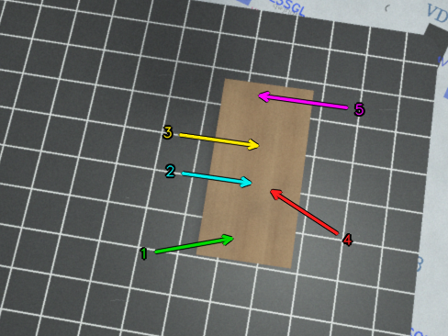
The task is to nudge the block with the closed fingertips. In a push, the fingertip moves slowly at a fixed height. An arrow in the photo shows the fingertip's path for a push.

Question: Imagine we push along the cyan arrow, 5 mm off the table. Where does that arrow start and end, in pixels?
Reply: From [183, 173] to [249, 182]

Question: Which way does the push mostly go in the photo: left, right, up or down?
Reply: right

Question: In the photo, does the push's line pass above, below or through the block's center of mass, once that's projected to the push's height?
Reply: Through it

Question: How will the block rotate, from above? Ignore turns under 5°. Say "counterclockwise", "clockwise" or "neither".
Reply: neither
